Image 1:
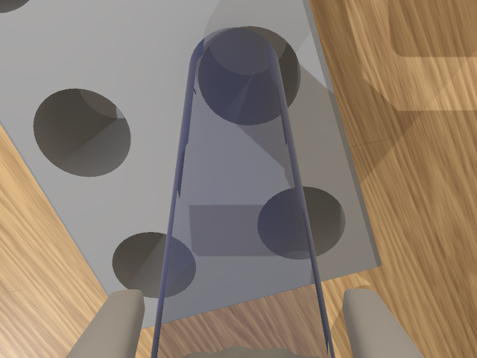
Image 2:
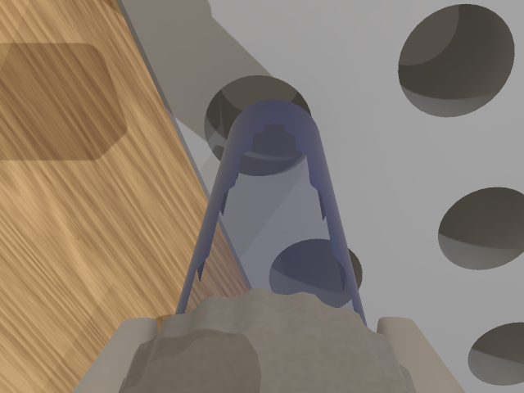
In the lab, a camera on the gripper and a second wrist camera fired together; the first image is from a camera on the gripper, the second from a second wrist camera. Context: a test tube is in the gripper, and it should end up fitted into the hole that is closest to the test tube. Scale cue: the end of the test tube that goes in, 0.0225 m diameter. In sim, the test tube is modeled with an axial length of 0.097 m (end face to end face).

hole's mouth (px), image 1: [249, 78]
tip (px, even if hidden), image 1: [234, 69]
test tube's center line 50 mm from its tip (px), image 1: [237, 194]
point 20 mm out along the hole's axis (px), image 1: [250, 106]
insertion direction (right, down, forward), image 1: [0.00, -0.49, 0.87]
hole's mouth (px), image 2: [258, 128]
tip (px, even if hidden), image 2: [274, 144]
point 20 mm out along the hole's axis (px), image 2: [257, 164]
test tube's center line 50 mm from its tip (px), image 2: [272, 232]
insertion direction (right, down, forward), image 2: [0.00, -0.49, 0.87]
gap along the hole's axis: 2.6 mm
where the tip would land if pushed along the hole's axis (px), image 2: [274, 139]
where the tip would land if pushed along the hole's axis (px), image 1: [234, 66]
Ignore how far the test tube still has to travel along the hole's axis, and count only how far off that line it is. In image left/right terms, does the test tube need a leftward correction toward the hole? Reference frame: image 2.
Yes
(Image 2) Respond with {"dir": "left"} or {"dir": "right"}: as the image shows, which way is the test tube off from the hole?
{"dir": "right"}
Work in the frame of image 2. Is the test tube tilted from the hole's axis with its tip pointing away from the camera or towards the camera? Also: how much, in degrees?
away, 8°
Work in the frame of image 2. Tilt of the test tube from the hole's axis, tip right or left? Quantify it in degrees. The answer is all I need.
right, 1°
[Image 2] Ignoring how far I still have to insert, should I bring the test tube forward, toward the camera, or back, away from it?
I should bring it forward.
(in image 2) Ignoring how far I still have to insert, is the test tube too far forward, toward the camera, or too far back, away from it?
It's too far back.
